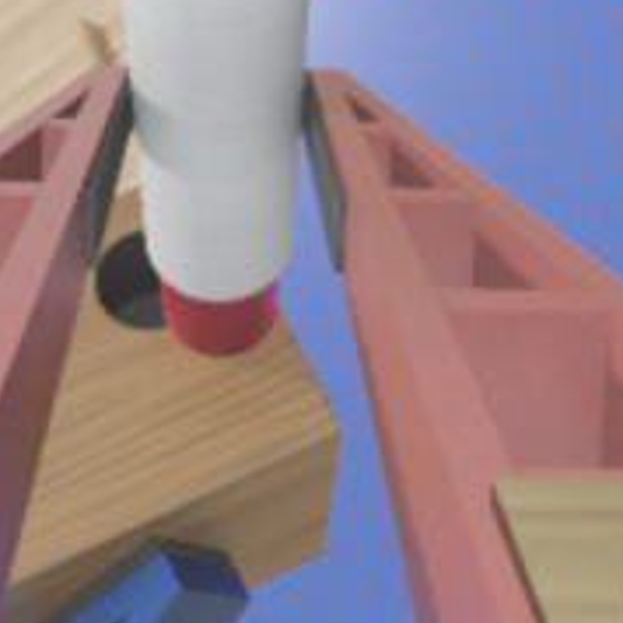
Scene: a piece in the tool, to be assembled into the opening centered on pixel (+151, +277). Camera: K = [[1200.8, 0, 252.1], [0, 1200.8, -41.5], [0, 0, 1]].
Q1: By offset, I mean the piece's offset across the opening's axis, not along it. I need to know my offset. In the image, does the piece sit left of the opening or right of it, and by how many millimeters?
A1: Right of it, 8 mm

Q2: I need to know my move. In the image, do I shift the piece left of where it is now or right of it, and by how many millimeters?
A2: Left of it, 8 mm

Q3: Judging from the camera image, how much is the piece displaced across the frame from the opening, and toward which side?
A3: 8 mm toward the right

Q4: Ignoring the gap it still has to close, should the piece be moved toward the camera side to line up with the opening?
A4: No
